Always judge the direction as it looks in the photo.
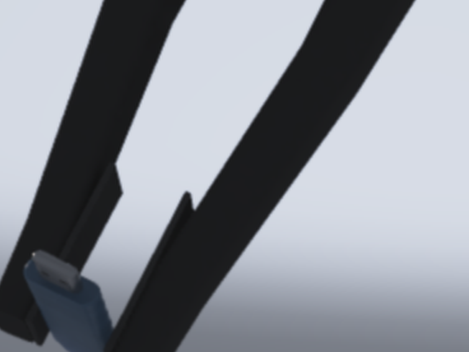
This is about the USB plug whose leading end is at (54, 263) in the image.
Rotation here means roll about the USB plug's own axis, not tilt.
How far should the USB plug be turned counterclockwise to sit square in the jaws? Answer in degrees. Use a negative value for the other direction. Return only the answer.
5
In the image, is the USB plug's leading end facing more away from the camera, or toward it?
Toward
